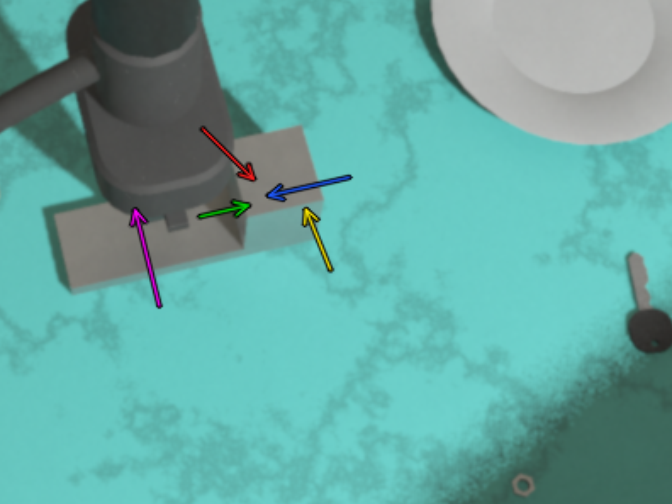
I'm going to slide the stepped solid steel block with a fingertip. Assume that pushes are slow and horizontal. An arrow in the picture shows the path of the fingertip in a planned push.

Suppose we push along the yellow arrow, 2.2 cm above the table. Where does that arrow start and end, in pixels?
From (330, 269) to (305, 209)

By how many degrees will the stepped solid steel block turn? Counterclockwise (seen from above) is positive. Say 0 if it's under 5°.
14
